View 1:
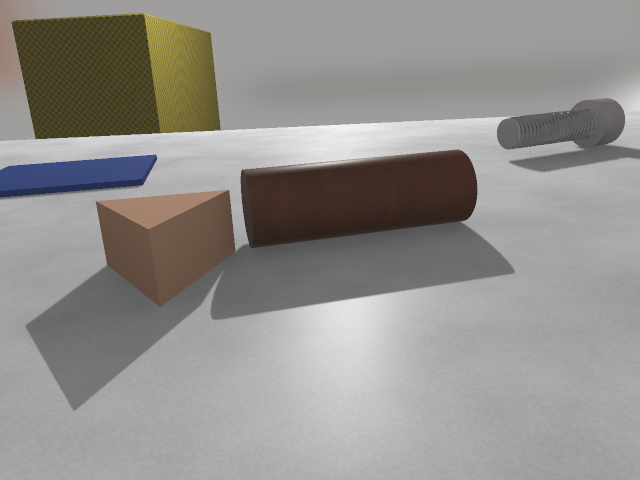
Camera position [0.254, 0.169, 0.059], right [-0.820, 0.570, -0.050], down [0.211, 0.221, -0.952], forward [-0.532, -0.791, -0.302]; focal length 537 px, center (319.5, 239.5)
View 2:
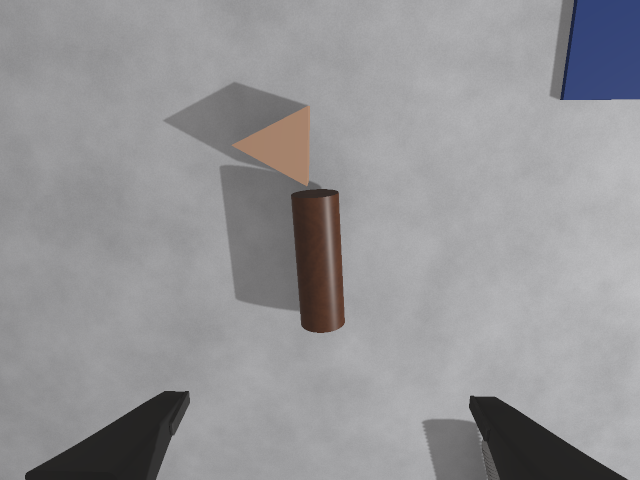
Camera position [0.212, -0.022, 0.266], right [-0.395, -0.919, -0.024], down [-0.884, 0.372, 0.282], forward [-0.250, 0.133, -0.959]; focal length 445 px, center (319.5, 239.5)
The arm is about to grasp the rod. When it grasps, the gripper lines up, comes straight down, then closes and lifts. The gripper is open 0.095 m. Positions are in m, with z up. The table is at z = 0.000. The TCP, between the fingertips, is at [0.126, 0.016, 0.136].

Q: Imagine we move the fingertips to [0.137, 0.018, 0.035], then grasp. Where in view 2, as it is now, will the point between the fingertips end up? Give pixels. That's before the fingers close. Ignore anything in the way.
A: [318, 269]

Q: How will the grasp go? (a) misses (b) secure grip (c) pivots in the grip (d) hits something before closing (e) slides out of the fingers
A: a
